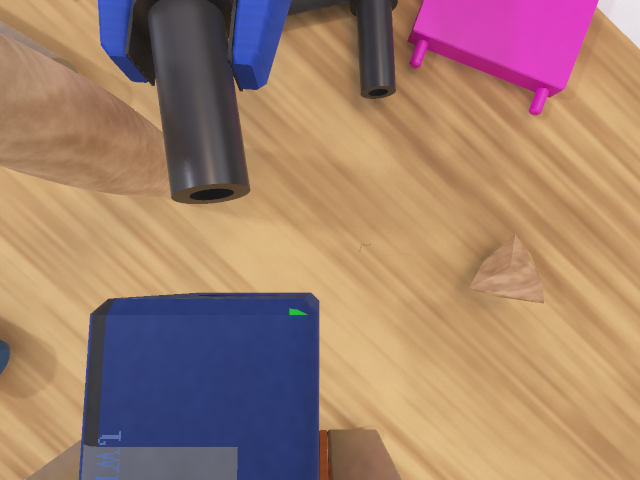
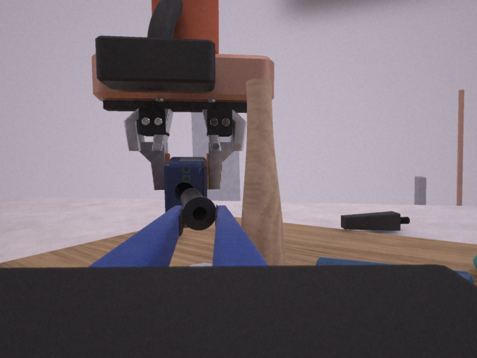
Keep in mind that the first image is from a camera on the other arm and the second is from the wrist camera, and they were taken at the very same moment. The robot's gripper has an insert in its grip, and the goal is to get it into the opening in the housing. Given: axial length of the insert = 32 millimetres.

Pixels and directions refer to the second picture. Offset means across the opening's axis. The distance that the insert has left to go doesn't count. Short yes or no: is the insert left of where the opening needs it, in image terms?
No

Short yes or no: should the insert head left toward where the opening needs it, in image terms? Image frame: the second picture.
Yes

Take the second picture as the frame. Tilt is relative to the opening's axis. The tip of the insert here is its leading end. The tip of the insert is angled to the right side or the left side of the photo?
It is angled to the left side.
